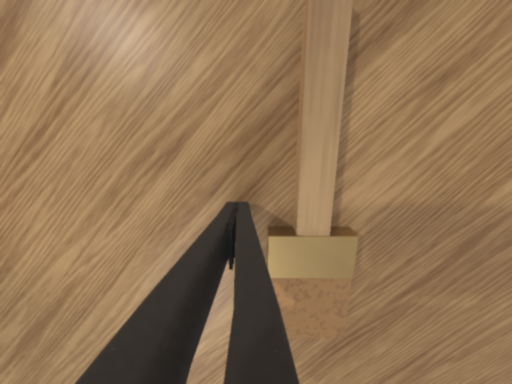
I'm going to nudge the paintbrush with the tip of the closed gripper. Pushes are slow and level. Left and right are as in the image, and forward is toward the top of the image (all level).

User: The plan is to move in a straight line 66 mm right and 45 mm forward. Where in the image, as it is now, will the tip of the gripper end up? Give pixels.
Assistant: [372, 131]

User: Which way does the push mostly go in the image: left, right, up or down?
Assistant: right

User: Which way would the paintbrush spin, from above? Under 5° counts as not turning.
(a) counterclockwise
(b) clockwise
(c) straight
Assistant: b

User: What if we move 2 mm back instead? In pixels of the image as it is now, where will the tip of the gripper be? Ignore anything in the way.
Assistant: [237, 220]
